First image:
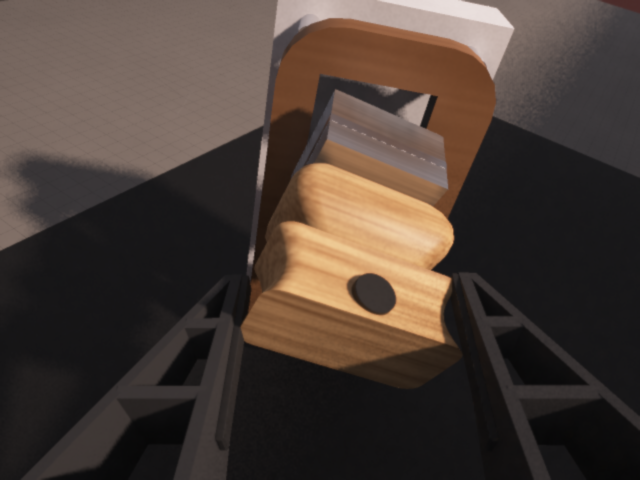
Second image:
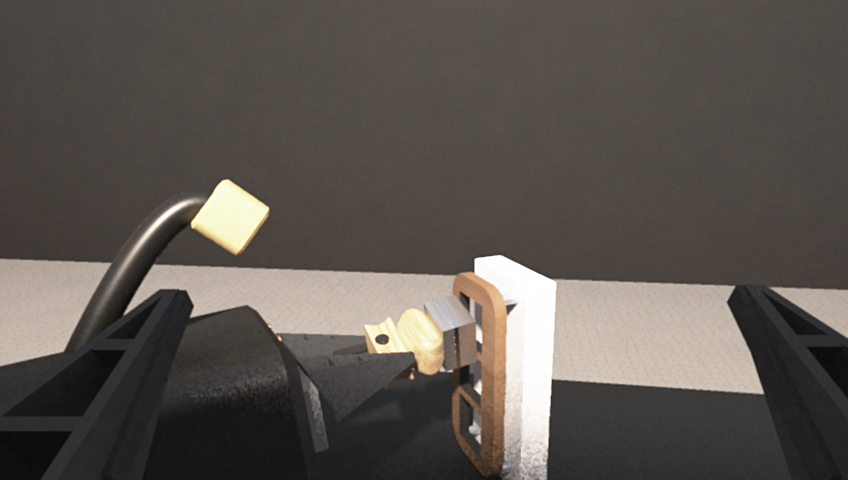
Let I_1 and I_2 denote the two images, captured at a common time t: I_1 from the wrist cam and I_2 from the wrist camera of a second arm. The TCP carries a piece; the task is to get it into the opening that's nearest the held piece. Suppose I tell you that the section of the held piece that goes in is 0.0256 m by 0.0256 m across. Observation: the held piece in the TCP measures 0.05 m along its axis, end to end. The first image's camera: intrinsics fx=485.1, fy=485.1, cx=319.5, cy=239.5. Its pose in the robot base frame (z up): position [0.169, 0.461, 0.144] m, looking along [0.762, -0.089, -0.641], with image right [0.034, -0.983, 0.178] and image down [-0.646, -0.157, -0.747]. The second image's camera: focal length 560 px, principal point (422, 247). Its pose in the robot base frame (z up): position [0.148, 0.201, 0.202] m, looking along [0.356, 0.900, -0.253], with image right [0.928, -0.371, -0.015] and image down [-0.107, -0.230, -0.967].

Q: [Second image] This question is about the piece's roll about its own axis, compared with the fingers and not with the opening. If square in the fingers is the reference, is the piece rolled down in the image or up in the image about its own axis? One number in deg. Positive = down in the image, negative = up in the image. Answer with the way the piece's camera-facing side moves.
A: 25
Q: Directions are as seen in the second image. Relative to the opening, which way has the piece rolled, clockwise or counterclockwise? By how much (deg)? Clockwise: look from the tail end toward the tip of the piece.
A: clockwise, 13 degrees
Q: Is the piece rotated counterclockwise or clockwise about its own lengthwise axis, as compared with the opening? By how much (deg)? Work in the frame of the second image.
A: clockwise, 13 degrees
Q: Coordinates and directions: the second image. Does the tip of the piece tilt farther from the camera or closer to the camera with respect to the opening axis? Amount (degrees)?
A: closer, 6 degrees
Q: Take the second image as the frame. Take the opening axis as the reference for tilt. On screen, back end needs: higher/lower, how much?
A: Higher, 7°
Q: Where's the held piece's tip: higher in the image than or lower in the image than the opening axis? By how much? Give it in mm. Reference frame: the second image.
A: lower, 2.4 mm
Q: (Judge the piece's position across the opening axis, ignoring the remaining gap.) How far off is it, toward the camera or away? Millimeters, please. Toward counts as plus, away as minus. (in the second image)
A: -1.0 mm
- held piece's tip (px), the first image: (363, 153)
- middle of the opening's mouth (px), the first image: (365, 138)
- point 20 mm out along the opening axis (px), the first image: (369, 187)
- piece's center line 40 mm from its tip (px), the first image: (352, 296)
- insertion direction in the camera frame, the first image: [0.03, -0.65, 0.76]
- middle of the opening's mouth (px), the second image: (470, 321)
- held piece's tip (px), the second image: (466, 327)
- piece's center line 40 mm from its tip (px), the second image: (393, 349)
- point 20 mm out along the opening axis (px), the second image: (434, 327)
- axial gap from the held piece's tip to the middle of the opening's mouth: 2.2 mm
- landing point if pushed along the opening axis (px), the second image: (470, 326)
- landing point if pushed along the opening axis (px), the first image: (363, 148)
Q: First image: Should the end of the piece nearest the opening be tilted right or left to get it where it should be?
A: left
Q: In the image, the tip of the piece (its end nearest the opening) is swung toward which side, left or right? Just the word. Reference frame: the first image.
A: right
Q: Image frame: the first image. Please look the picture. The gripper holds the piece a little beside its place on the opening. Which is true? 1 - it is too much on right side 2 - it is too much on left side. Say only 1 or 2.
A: 2
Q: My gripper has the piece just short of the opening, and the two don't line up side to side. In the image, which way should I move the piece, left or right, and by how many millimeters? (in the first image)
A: Right, 0.6 mm
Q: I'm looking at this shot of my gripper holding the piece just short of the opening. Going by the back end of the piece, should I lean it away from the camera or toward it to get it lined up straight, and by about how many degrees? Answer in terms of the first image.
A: Toward the camera, 8°
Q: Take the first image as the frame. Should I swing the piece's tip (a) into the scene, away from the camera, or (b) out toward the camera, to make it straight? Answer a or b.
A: a
